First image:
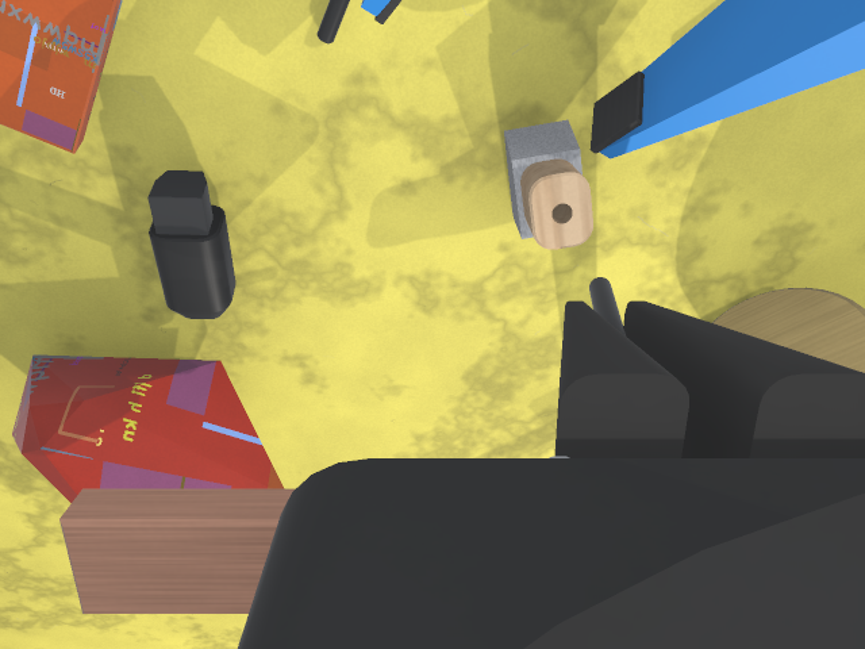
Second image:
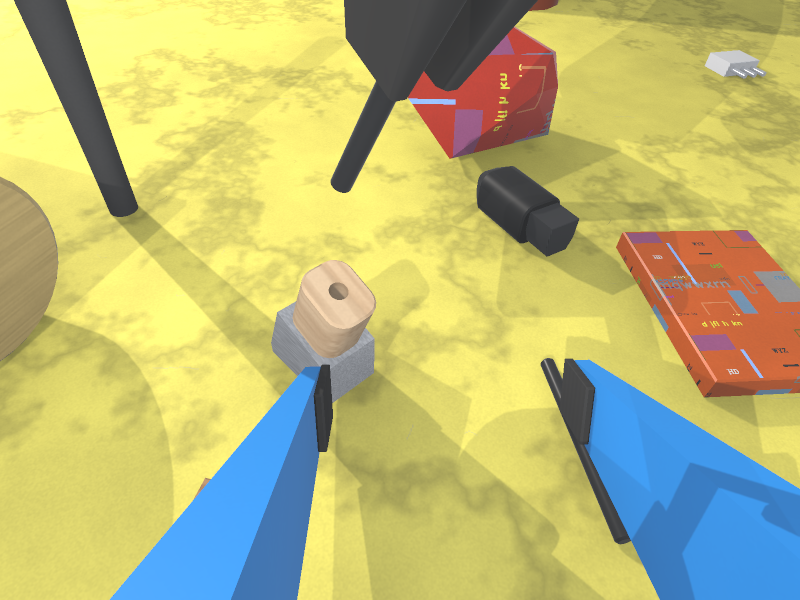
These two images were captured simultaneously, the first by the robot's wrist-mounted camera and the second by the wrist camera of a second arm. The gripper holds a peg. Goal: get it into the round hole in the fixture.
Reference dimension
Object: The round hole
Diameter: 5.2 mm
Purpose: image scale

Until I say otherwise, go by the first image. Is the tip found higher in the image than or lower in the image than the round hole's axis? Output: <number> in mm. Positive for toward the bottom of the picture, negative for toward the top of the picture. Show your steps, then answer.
Tip at (599, 286), round hole at (562, 213)
Gap along the axis ≈ 33.9 mm
Pushed straight in, it lands at (572, 242)
Its miss has a component of 28.5 px toward the bottom of the picture
Scale that way ≈ 3.88 px/mm
Offset = 28.5 / 3.88 = 7.3 mm
=> 7.3
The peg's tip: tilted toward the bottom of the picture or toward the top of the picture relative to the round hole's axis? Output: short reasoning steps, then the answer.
Tip at (599, 286)
20 mm back along its center line: (608, 319)
If it were straight, that would be at (622, 322)
The difference has a component of 3.1 px toward the top of the picture
At about 5.04 px/mm, that's 3.1 / 5.04 = 0.6 mm
Its back end leans asin(0.6 / 20) = 2° that way, so its tip points toward the bottom of the picture
=> Down
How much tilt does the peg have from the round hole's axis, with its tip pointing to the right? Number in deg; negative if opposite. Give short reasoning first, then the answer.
Tip at (599, 286)
20 mm back along its center line: (608, 319)
If it were straight, that would be at (622, 322)
The difference has a component of 14.5 px to the left
At about 5.41 px/mm, that's 14.5 / 5.41 = 2.7 mm
Its back end leans asin(2.7 / 20) = 8° that way, so its tip points to the right
=> 8
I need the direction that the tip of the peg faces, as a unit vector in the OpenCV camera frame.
[0.13, -0.35, 0.93]
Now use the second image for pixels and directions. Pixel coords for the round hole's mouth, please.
(338, 291)
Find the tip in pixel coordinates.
(340, 186)
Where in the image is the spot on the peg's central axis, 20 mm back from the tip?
(376, 111)
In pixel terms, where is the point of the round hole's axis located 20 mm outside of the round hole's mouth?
(355, 248)
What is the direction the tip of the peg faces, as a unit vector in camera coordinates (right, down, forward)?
[-0.41, 0.49, 0.77]
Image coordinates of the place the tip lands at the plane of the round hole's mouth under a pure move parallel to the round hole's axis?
(315, 272)
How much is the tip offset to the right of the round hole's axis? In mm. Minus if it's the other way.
-7.3
